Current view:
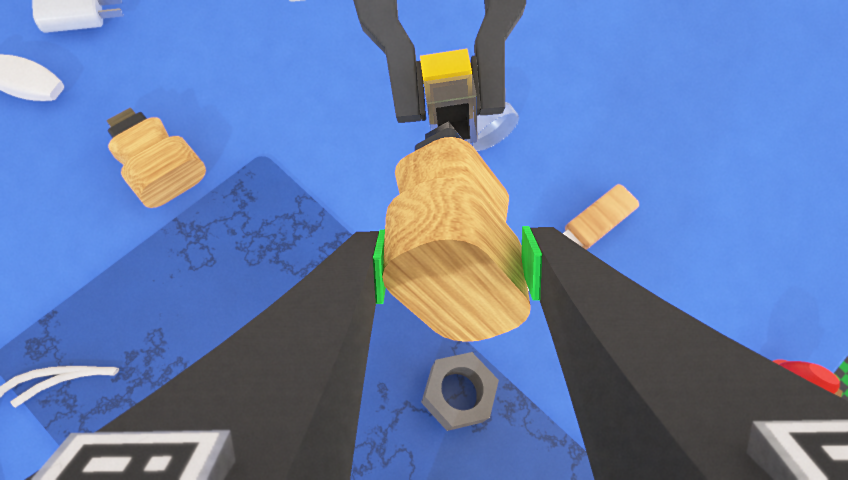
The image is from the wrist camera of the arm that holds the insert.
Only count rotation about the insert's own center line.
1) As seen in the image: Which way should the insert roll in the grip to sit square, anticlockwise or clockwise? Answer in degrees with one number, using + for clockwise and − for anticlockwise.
32
